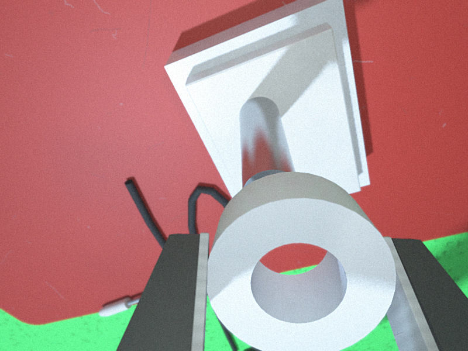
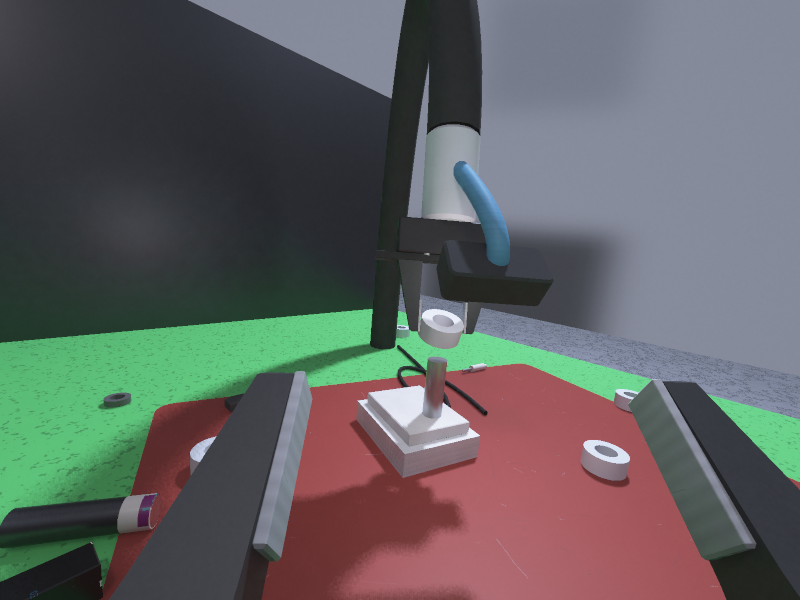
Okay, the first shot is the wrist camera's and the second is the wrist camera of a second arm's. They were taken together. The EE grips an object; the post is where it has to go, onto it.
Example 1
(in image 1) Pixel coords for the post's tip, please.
x=271, y=192
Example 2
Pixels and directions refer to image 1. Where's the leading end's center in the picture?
x=290, y=242
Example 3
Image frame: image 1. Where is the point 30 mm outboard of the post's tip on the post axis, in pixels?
x=285, y=284
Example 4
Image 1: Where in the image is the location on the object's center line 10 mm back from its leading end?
x=295, y=267
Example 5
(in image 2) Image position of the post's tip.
x=437, y=359
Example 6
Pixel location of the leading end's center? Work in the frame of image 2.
x=438, y=336
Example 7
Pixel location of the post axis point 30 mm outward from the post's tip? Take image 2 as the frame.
x=441, y=324
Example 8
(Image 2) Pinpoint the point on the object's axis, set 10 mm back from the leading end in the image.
x=441, y=326
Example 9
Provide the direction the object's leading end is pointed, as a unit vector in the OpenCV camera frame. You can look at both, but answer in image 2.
[-0.22, 0.86, 0.47]
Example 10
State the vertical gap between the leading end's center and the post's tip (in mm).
20.9
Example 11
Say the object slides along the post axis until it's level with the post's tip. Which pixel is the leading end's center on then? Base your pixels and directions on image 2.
x=435, y=360
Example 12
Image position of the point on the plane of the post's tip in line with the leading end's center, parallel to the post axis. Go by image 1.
x=279, y=185
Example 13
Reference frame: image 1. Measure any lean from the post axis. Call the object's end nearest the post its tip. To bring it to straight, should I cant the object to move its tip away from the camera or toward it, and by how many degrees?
Tip toward the camera, 20°
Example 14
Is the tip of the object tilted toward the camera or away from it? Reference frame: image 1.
away
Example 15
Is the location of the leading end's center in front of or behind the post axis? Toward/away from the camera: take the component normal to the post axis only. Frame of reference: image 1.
In front
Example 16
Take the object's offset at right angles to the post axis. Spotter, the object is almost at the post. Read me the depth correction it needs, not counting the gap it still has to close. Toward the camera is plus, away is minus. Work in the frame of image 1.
-2.3 mm
